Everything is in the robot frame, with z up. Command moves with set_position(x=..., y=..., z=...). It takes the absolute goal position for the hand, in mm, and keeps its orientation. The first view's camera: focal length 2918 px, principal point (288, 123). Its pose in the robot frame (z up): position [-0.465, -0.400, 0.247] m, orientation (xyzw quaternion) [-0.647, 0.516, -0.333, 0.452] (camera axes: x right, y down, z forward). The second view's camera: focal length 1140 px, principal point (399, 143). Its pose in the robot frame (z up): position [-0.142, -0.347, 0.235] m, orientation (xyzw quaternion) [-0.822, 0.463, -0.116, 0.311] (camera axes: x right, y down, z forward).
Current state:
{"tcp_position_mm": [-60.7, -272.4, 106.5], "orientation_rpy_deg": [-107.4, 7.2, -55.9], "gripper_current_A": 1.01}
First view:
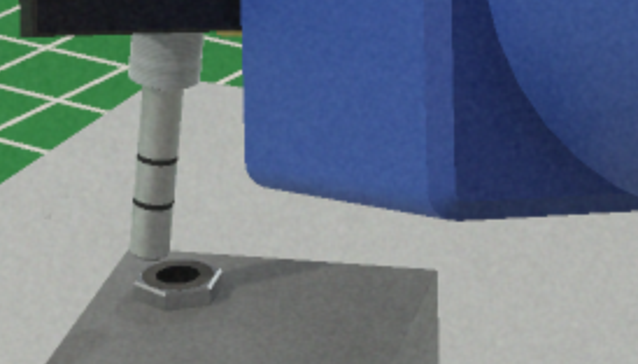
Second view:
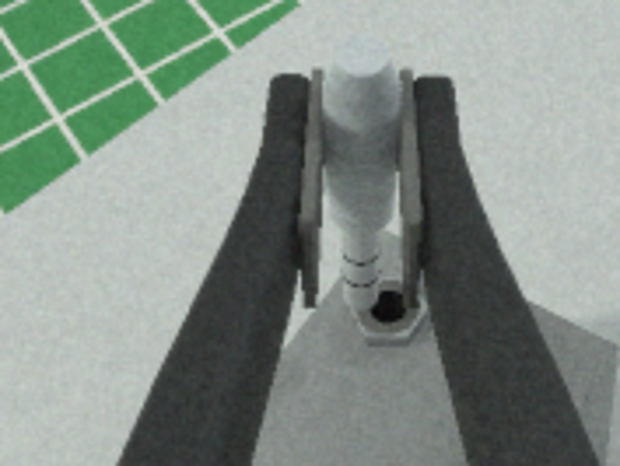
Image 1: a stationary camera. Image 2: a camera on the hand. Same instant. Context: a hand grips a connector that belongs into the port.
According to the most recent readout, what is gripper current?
1.01 A
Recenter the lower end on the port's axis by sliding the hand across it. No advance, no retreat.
set_position(x=-58.1, y=-276.1, z=106.5)
